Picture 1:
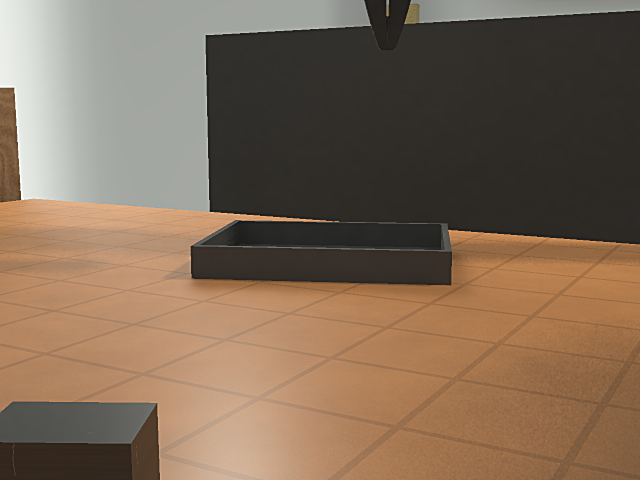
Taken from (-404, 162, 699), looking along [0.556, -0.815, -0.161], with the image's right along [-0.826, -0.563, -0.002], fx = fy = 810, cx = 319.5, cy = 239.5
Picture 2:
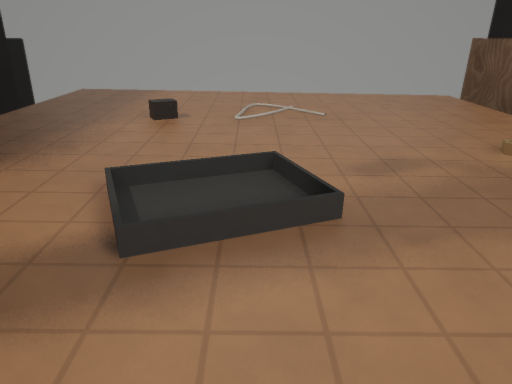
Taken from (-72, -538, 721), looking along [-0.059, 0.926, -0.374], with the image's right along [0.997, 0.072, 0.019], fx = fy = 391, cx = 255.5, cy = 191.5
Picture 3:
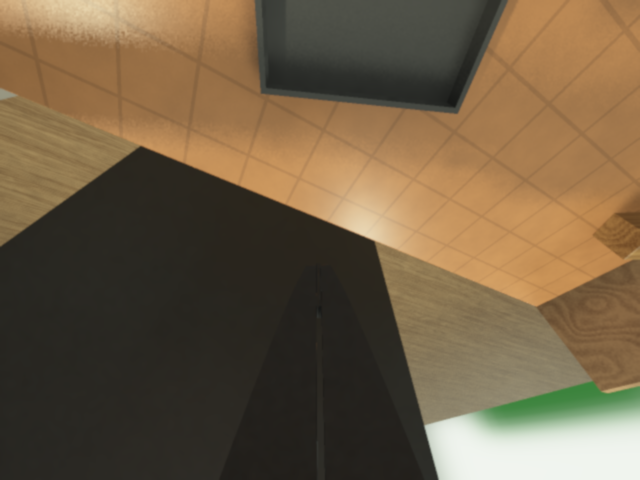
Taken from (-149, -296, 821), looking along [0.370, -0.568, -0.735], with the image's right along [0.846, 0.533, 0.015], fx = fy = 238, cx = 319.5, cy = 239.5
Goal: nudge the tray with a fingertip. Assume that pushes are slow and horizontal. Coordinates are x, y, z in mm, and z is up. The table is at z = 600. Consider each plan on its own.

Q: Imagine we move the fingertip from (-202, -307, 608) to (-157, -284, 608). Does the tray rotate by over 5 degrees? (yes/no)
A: no

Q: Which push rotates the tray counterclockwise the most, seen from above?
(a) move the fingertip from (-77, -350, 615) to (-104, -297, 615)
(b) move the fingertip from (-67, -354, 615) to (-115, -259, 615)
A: (b)

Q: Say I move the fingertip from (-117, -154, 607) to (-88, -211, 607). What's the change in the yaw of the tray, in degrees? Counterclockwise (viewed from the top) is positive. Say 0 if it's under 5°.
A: -11

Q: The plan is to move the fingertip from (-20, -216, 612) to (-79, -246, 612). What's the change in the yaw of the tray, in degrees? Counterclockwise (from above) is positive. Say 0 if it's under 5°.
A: 0

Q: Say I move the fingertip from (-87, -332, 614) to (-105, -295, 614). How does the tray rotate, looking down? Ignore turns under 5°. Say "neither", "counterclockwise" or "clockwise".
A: neither

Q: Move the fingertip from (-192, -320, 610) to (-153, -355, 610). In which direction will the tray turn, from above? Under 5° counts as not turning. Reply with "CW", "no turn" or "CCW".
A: CCW

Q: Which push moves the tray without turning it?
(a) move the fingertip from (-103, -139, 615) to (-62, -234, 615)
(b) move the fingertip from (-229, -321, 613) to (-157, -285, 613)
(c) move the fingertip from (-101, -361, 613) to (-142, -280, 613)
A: (b)

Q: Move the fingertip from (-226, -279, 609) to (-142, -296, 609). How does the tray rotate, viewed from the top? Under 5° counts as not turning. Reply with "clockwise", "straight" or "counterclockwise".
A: counterclockwise

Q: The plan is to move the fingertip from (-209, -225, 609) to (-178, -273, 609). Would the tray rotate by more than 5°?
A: Yes

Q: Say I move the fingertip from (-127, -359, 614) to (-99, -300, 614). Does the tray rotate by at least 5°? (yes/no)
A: yes

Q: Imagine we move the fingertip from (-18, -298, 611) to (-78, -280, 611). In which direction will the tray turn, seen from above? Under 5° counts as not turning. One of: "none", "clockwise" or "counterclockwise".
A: counterclockwise
